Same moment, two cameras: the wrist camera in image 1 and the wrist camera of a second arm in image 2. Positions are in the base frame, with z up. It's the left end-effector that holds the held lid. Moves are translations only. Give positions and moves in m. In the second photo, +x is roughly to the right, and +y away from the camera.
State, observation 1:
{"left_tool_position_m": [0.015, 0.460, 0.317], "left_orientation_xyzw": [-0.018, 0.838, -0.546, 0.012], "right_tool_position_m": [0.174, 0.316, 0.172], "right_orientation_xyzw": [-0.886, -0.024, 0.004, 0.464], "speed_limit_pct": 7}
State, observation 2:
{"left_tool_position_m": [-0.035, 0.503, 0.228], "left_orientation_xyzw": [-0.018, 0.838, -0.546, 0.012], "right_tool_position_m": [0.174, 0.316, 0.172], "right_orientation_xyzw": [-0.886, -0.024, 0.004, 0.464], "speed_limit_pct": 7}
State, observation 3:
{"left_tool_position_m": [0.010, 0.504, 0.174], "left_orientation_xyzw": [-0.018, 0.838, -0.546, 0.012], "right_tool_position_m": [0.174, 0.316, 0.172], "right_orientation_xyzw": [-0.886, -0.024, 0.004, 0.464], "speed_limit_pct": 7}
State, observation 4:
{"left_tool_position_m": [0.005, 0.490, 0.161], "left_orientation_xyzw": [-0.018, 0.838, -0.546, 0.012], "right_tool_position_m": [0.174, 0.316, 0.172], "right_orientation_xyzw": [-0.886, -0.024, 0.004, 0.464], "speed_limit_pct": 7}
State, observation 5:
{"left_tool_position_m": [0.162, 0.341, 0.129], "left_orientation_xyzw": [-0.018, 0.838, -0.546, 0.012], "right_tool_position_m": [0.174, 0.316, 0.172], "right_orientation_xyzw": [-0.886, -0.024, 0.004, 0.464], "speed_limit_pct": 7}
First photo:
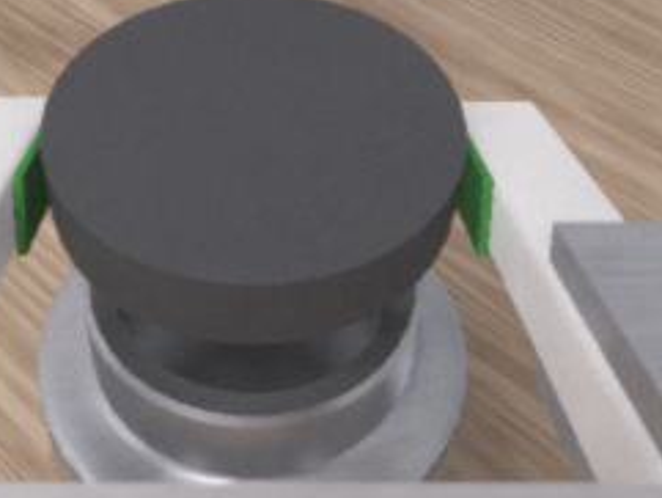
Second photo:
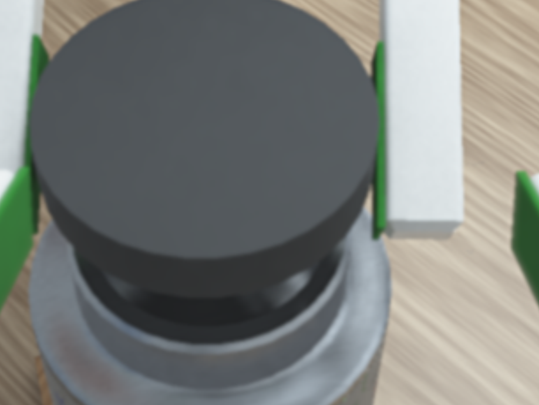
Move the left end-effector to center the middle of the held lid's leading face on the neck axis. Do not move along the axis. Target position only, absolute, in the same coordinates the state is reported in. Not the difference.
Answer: [0.162, 0.341, 0.129]

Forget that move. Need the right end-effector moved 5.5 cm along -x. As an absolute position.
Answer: [0.119, 0.316, 0.172]
